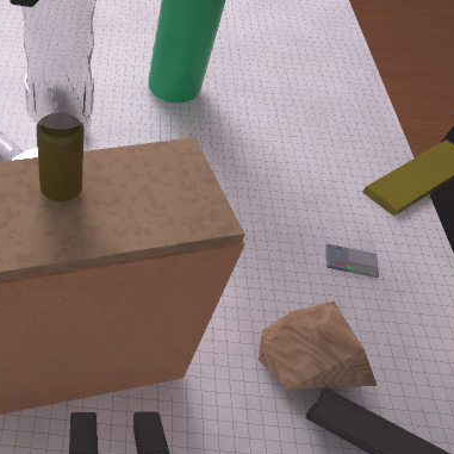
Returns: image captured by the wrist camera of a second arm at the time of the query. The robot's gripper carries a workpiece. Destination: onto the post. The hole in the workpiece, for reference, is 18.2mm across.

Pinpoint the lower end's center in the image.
(59,106)
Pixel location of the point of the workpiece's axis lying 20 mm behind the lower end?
(59,56)
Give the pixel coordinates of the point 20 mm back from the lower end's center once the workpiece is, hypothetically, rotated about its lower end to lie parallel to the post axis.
(58,53)
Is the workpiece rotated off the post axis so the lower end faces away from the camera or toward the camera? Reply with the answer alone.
Away
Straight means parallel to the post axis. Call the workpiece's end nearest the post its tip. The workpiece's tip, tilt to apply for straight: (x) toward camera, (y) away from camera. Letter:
x
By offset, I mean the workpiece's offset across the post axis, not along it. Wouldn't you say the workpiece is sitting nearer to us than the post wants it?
No
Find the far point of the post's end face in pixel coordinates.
(59,112)
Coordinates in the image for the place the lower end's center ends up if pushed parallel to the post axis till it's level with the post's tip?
(59,112)
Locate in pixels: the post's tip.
(60,124)
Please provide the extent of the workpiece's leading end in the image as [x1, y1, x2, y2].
[26, 84, 92, 129]
